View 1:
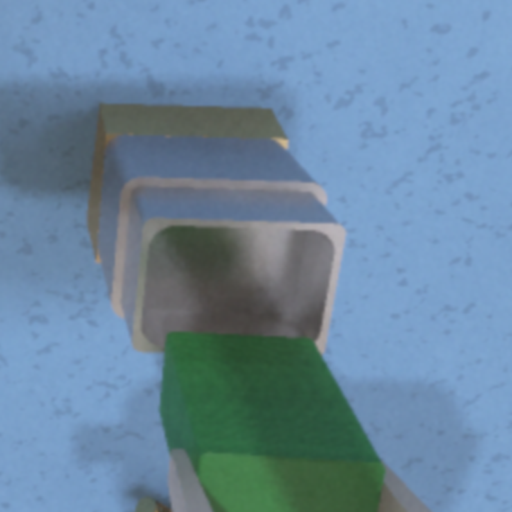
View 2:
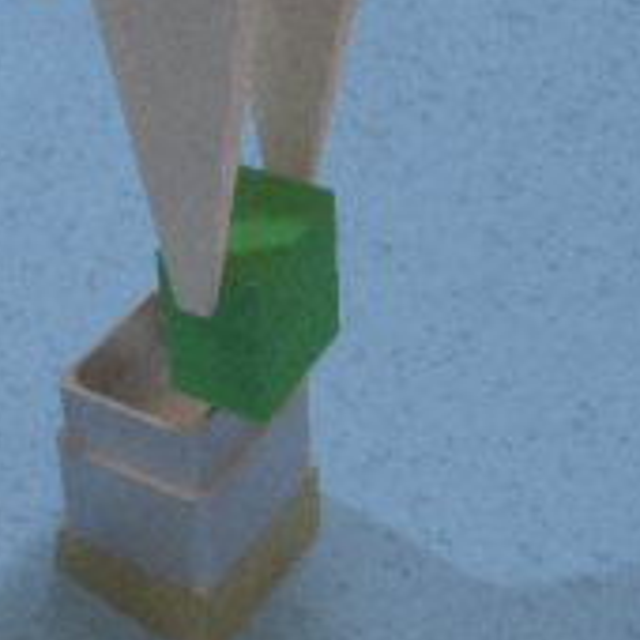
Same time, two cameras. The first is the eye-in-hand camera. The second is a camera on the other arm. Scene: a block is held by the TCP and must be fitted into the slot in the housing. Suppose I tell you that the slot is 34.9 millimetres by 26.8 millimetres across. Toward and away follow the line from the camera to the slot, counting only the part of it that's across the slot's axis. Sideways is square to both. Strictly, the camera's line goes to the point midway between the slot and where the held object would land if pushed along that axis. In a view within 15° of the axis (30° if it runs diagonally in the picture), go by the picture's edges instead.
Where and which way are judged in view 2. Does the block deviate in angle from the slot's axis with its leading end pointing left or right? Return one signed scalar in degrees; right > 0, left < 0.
+1.4

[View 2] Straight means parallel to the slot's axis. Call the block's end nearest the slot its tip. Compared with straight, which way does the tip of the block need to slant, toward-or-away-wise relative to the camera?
Toward the camera

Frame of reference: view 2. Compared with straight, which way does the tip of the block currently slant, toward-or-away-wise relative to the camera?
Away from the camera

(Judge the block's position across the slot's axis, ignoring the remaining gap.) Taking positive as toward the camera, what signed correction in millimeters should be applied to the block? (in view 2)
-8.7 mm

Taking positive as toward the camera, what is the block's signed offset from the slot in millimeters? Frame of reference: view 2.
+8.7 mm

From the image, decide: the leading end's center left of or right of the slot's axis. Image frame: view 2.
right

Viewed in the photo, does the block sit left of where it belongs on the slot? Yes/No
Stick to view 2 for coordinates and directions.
No
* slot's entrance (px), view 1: (235, 290)
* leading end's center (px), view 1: (234, 376)
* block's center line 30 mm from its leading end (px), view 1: (282, 501)
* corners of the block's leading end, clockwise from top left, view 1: (165, 329), (315, 337), (302, 422), (158, 414)
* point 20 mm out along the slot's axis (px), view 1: (270, 355)
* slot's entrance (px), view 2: (177, 350)
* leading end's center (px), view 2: (255, 359)
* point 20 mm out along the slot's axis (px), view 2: (171, 266)
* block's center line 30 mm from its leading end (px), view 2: (246, 229)
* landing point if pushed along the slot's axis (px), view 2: (256, 378)
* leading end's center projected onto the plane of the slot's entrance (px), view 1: (228, 362)

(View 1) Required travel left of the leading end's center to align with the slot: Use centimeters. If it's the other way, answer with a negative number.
-0.73

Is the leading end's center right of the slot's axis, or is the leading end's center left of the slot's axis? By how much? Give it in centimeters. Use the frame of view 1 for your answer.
left, 0.73 cm
